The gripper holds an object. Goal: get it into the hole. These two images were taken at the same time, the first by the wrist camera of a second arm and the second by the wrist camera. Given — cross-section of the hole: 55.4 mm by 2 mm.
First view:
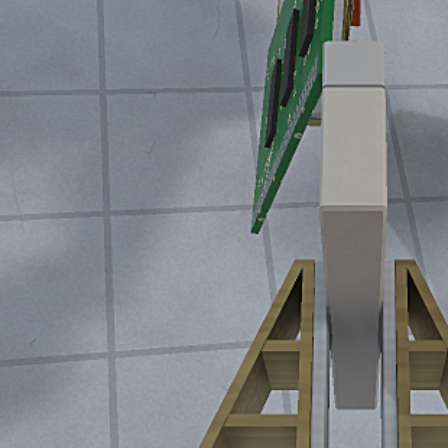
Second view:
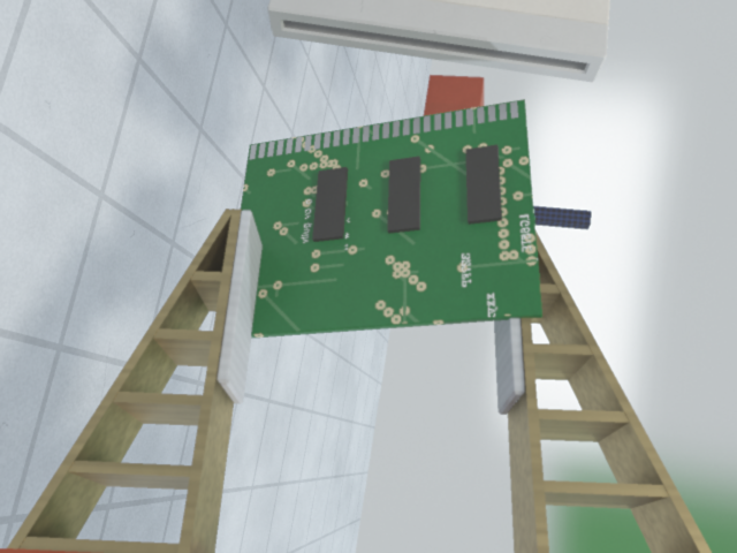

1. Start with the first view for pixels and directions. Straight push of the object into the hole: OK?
Not yet. Tilt the object's back end 2° to the left and 9° away from the viewer, pivoting on its leading end. Roll it 17° clockwise, as seen from its back end. Shift the object 11.6 mm to the right and 8.4 mm toward the viewer. Then push it straight in.
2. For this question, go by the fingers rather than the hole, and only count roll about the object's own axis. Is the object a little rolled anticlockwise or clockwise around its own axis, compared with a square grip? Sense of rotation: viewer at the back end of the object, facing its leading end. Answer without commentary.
anticlockwise
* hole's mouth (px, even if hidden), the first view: (355, 191)
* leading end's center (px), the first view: (282, 169)
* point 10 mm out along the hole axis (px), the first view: (355, 139)
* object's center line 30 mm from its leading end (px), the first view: (295, 16)
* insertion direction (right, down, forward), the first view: [0.00, 0.91, -0.42]
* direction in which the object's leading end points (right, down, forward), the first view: [-0.05, 0.96, -0.29]
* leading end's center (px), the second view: (379, 125)
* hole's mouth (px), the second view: (431, 46)
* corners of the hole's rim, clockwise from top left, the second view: (284, 21), (584, 64), (581, 71), (285, 29)
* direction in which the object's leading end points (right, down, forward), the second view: [0.04, -0.90, 0.43]
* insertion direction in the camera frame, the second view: [0.19, -0.91, 0.38]
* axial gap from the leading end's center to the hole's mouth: 9.9 mm
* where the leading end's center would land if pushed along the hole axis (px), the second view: (388, 84)
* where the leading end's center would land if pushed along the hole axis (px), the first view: (280, 219)
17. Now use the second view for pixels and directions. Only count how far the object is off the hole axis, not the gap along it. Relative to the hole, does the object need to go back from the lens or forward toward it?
Forward toward the lens, 12.8 mm.
